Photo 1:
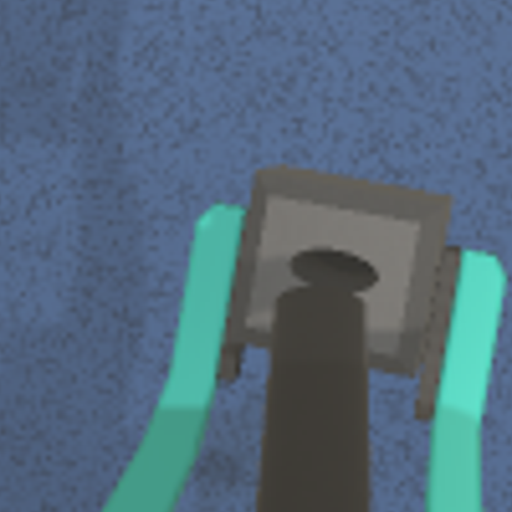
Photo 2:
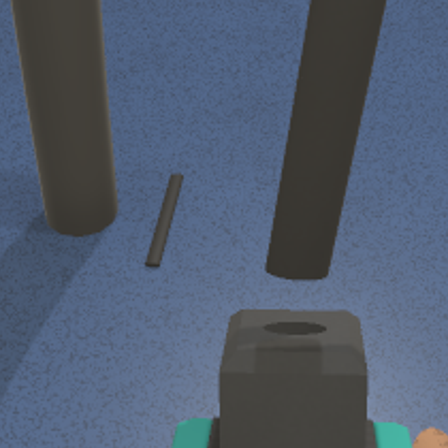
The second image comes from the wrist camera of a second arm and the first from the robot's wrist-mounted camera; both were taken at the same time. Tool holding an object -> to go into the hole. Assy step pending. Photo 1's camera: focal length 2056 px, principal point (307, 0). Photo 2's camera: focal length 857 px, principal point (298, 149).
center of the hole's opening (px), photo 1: (333, 270)
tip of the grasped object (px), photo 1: (320, 305)
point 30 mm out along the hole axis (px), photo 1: (296, 301)
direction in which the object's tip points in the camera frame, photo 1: [0.02, -0.22, 0.97]
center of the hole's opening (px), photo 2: (295, 328)
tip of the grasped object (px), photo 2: (296, 271)
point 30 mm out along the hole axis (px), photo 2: (299, 107)
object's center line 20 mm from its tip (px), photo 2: (323, 134)
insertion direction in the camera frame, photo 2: [-0.02, 0.97, 0.23]
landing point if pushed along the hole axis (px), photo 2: (295, 336)
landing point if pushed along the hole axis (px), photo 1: (330, 295)

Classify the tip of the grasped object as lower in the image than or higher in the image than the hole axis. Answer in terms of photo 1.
lower

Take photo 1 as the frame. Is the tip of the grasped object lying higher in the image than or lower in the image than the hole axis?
lower

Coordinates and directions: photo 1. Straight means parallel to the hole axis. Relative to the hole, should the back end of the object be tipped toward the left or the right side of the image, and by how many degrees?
Toward the left side, 5 degrees

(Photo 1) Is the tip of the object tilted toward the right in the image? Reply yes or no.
no

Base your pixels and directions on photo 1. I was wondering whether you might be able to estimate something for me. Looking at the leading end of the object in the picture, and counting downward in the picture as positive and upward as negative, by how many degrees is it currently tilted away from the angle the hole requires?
-16°

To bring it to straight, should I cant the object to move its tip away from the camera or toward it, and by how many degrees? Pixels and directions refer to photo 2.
Tip toward the camera, 15°
